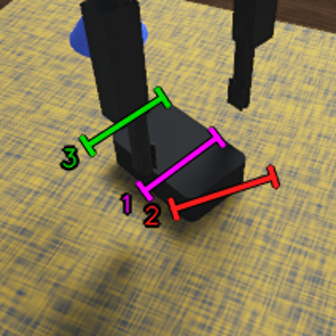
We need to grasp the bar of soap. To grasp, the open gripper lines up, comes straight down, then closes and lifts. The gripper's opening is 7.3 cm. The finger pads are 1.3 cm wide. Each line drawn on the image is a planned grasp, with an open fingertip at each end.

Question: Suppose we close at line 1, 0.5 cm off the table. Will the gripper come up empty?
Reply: No
